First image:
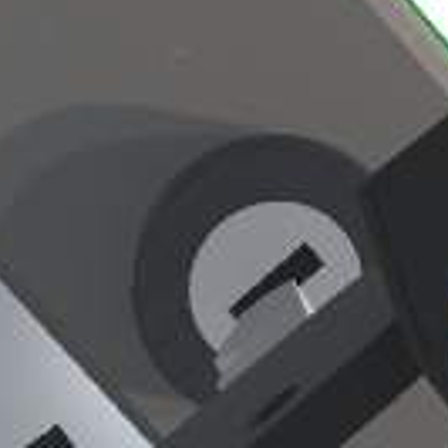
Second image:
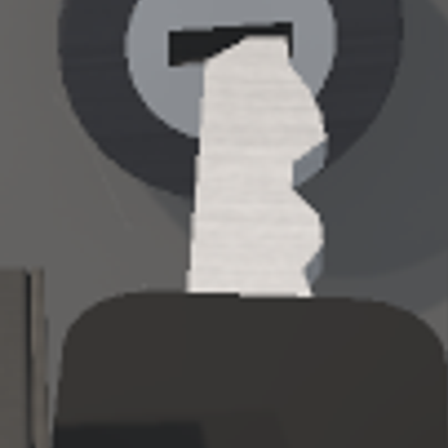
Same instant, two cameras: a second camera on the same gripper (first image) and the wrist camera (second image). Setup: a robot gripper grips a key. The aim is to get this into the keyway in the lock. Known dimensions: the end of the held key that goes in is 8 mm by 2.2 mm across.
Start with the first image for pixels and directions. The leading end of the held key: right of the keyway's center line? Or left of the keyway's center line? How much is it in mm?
Left, 2.0 mm
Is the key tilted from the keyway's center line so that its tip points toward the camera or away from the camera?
Away
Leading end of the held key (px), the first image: (259, 318)
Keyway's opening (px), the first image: (276, 286)
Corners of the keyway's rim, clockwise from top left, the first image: (226, 310), (305, 241), (325, 263), (246, 332)
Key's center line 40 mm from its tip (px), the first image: (285, 415)
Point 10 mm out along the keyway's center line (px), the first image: (291, 338)
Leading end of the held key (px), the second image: (267, 51)
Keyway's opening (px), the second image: (230, 44)
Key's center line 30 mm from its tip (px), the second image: (253, 346)
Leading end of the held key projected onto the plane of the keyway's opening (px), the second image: (264, 39)
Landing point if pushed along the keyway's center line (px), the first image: (256, 307)
